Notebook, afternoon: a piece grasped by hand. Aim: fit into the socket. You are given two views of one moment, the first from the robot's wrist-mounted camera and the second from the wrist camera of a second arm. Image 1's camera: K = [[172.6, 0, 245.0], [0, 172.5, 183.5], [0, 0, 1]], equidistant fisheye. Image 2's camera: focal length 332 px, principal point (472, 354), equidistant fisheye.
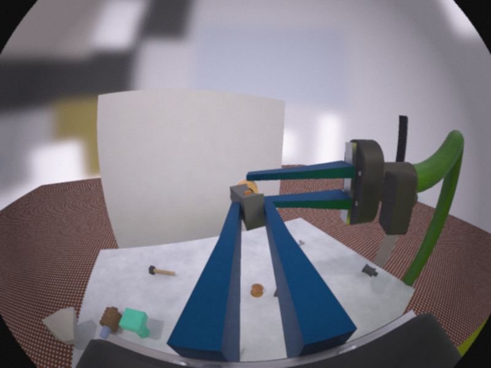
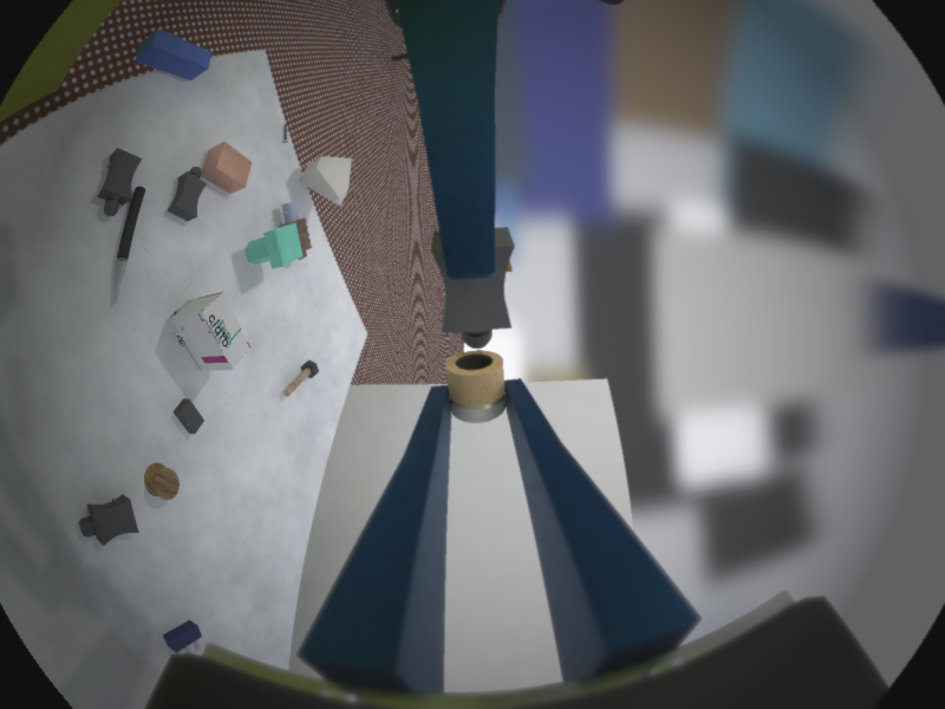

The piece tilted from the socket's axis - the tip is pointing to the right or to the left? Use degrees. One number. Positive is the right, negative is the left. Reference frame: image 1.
-21
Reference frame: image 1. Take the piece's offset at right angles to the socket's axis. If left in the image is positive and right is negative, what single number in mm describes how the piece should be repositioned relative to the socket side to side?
-11.5 mm
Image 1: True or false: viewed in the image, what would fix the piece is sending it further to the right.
True
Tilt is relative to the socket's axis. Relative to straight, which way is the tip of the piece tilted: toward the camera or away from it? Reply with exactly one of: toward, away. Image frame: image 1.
away
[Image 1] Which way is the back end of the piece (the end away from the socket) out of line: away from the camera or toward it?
Toward it
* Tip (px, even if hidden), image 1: (235, 195)
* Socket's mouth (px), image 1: (246, 194)
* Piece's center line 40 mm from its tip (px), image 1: (250, 208)
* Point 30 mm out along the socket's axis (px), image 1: (247, 206)
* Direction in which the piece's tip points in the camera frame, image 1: [-0.36, -0.21, 0.91]
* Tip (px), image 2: (477, 341)
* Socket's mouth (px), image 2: (474, 361)
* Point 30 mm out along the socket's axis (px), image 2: (467, 289)
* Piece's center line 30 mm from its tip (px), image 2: (474, 282)
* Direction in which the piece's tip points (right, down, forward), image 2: [0.05, 0.71, 0.70]
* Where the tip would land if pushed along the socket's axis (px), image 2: (477, 350)
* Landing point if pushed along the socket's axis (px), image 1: (235, 193)
